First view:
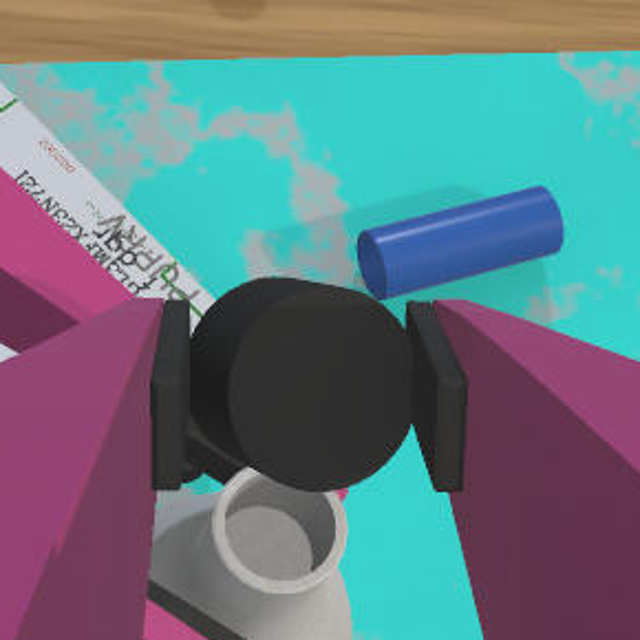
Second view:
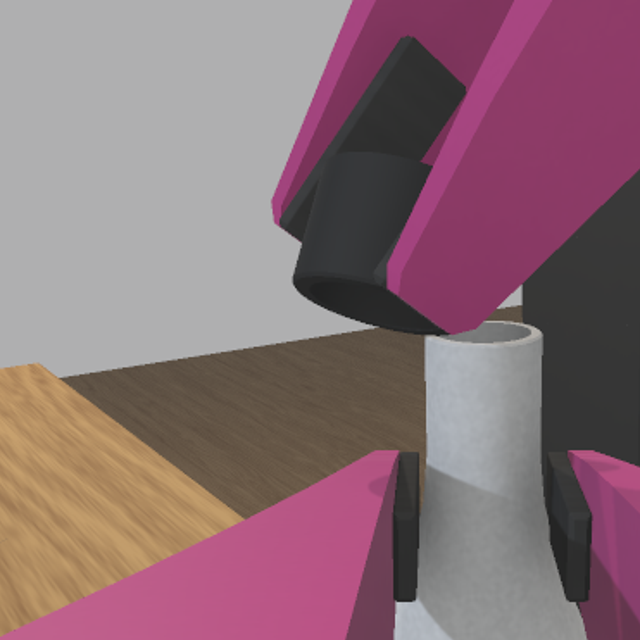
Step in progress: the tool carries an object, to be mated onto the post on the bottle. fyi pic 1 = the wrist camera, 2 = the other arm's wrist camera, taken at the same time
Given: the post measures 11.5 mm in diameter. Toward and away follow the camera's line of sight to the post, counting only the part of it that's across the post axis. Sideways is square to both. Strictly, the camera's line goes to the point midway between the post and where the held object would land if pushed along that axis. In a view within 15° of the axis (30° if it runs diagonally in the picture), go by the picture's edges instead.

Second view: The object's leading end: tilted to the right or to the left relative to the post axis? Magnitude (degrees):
left, 15 degrees

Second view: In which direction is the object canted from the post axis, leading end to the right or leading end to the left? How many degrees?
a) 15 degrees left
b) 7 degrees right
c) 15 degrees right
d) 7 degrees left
a

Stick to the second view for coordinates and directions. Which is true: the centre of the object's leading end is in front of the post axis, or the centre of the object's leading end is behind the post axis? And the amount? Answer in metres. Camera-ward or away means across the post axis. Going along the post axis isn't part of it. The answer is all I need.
in front, 0.0071 m

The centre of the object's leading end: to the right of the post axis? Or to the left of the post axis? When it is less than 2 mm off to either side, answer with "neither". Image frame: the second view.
left

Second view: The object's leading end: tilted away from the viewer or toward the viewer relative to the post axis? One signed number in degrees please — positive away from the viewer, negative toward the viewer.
-26

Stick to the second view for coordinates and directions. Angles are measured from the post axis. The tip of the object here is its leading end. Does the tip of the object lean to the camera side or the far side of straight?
It leans to the camera side, by 26°.
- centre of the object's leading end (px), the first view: [272, 371]
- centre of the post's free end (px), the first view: [280, 525]
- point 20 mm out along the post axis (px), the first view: [322, 457]
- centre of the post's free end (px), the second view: [483, 332]
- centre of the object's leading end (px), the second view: [376, 307]
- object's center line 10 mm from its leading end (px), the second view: [404, 205]
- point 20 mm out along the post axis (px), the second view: [483, 119]
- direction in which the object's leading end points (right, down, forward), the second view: [-0.25, 0.96, -0.12]
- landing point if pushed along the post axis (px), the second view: [378, 350]
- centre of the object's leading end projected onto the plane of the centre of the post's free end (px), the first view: [266, 386]

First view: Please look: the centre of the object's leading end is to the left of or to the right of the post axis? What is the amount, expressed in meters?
left, 0.0064 m

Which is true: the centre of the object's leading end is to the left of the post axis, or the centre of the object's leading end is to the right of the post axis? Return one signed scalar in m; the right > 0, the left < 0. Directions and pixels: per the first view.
-0.0064
